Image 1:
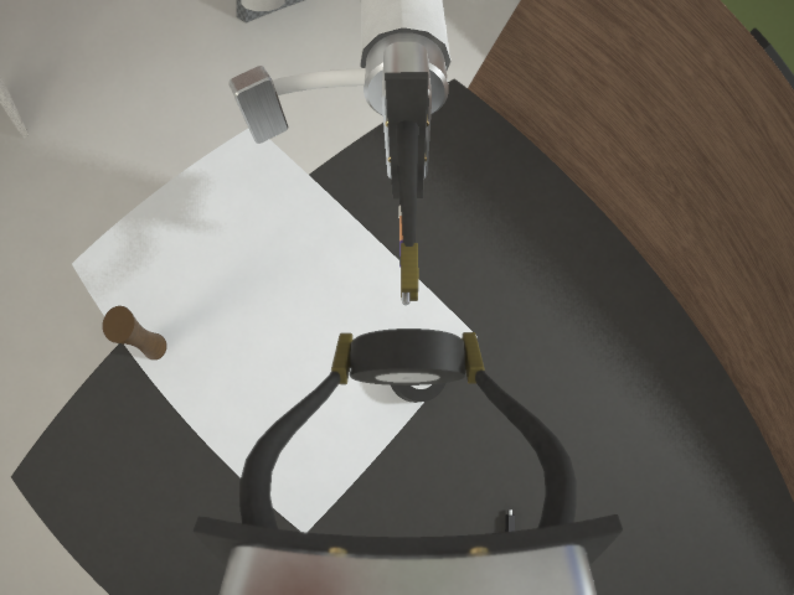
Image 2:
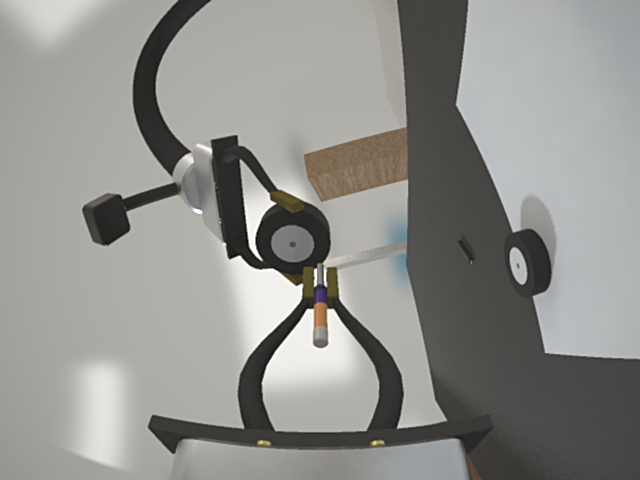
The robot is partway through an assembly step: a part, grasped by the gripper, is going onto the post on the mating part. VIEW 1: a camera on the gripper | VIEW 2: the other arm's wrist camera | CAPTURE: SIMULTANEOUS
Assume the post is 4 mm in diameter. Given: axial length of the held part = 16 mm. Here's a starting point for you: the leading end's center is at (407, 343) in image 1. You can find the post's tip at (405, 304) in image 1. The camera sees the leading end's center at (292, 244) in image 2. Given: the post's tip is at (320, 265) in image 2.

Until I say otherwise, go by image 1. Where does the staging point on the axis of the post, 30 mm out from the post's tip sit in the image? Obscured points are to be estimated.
(406, 363)

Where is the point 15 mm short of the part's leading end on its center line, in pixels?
(407, 376)

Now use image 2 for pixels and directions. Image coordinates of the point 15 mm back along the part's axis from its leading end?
(294, 233)

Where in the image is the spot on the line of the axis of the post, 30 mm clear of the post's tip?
(320, 239)

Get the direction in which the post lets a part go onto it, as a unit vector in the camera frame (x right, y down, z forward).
[0.00, 0.50, -0.87]

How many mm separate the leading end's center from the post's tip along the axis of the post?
24.5 mm

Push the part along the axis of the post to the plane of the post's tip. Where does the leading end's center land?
(289, 266)

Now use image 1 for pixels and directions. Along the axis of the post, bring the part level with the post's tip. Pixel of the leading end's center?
(407, 291)

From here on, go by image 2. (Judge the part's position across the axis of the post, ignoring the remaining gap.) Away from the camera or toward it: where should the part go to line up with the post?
Toward it

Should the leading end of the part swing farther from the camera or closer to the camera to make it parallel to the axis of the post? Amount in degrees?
0.0°
